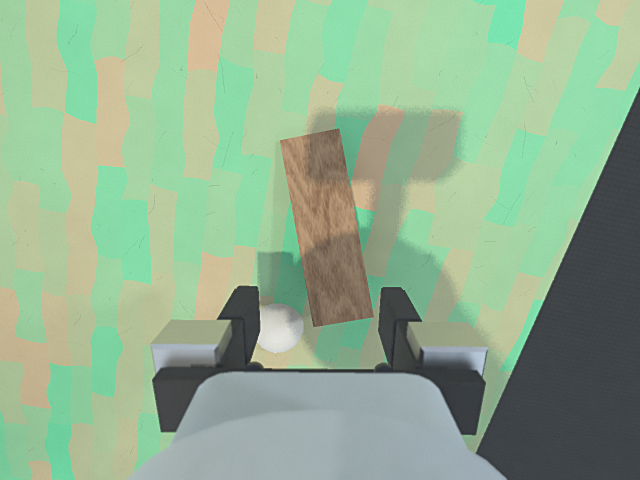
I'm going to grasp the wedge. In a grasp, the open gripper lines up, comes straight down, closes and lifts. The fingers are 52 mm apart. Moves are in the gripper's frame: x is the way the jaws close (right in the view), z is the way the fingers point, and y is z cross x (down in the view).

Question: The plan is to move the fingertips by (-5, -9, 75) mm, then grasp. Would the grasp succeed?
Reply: No
